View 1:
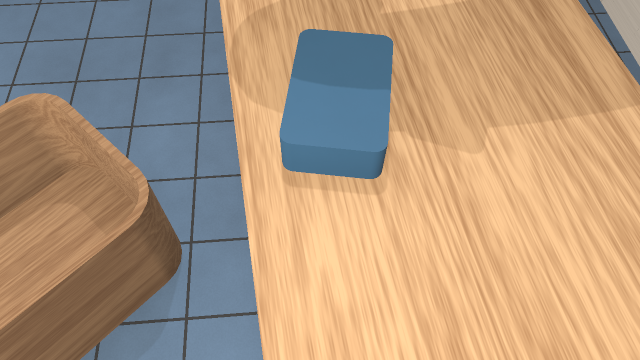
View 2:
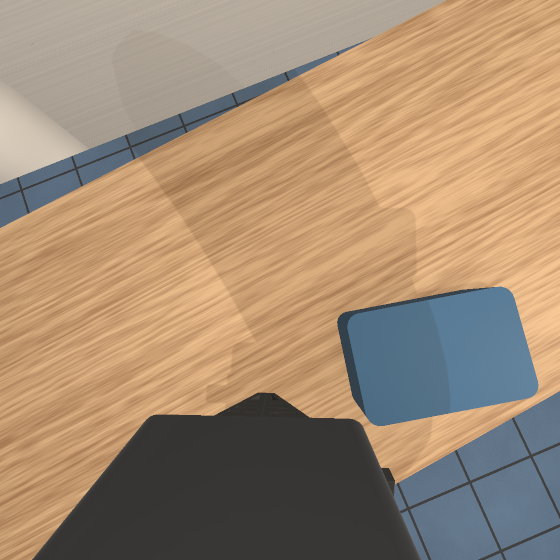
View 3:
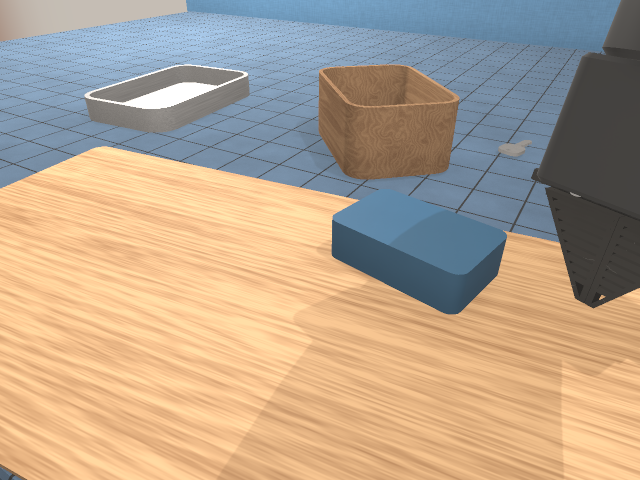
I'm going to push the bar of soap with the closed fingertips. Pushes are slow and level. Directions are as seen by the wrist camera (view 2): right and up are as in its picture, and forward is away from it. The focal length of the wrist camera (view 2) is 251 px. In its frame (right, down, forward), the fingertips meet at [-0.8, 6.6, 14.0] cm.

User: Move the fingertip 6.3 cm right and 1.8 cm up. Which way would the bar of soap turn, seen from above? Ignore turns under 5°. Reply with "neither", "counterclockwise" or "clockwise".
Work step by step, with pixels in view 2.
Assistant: The push goes from [266, 399] to [378, 366].
In view 2, it goes mostly right.
The center of mass is at [426, 350]. Projected to the push's height, it's at [430, 351].
The push's line passes through the center of mass.
Pushing right, through the center of mass, slides it with almost no turn.
Answer: neither

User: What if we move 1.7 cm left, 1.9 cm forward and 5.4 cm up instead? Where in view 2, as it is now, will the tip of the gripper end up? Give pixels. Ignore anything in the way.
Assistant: [240, 299]

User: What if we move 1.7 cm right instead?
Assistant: [297, 399]

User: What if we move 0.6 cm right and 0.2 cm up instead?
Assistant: [276, 396]

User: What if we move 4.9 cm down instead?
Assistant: [266, 487]
